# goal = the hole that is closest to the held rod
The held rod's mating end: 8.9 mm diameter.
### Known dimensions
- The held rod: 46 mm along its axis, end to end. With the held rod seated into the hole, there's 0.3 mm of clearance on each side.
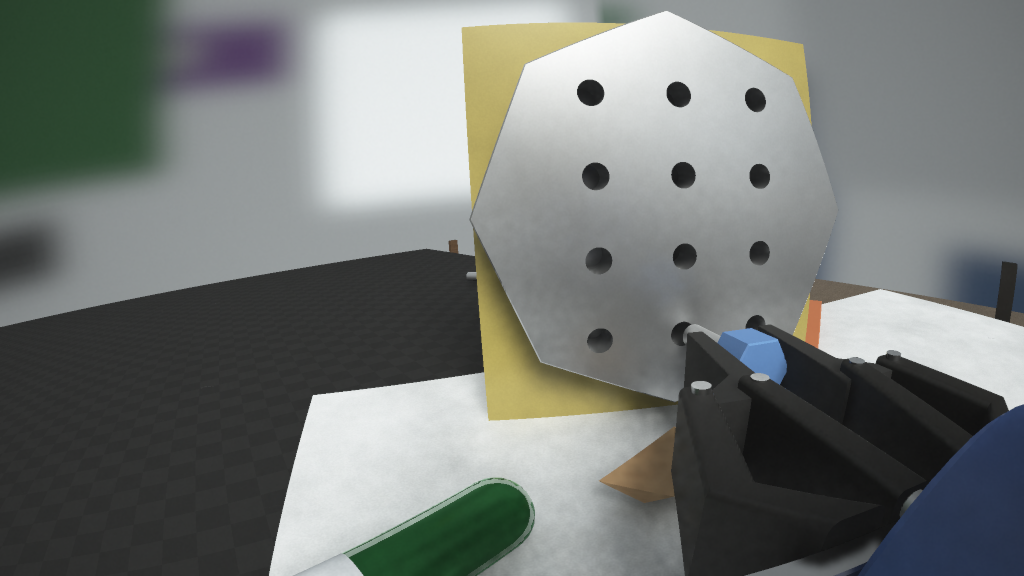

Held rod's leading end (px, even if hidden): (692, 335)
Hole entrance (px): (682, 333)
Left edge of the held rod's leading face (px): (683, 335)
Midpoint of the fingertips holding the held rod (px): (729, 357)
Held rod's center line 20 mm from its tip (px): (718, 349)
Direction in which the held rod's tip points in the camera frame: [-0.10, -0.15, 0.98]
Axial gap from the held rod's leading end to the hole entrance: 1.5 mm
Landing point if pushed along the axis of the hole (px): (690, 334)
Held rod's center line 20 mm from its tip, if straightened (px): (714, 353)
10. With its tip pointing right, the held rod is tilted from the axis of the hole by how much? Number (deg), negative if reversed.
-5
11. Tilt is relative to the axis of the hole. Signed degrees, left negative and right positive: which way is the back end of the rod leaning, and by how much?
+5°
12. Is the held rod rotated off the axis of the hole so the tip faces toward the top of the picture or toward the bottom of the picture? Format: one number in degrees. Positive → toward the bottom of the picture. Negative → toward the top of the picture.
3
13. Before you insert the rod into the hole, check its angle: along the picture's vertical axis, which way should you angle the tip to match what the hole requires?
Up
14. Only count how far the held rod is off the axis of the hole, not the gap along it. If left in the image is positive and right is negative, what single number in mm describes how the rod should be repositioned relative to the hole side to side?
+3.4 mm
